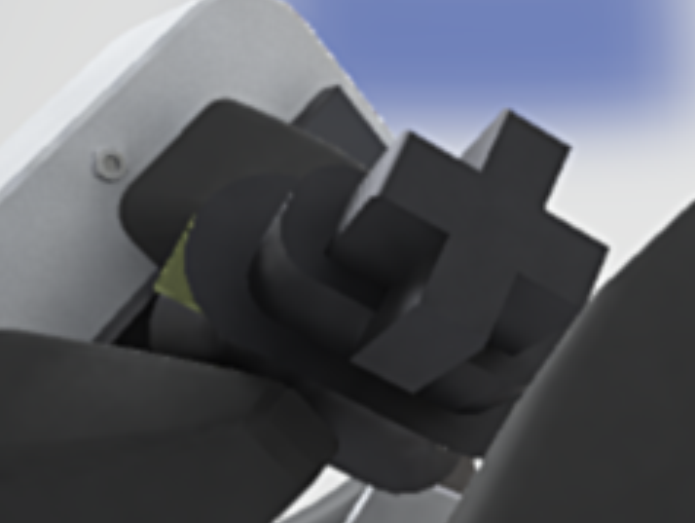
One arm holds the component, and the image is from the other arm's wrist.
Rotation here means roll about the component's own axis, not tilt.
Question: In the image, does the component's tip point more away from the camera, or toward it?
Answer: Toward

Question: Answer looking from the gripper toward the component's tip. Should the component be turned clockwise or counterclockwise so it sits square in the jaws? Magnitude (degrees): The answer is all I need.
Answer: 11 deg counterclockwise

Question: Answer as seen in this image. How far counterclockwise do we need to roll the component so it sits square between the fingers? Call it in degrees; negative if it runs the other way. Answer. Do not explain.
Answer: -11
